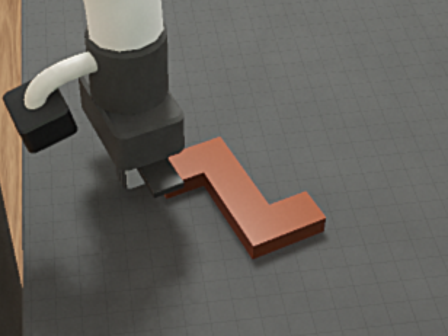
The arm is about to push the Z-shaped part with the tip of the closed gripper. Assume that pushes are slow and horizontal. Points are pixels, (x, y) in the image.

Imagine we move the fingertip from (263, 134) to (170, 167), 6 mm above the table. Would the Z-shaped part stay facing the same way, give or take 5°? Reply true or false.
false

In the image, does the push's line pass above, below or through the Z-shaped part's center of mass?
Above it

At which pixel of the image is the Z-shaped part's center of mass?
(235, 195)

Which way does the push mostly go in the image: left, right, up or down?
left
